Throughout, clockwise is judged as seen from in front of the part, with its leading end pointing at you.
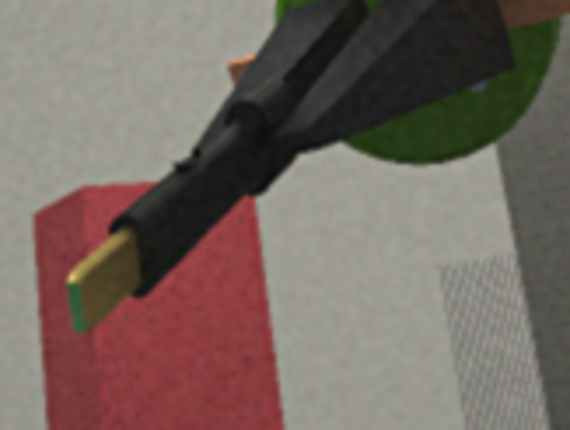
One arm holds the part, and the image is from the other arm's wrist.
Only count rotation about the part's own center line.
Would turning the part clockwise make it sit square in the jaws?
No
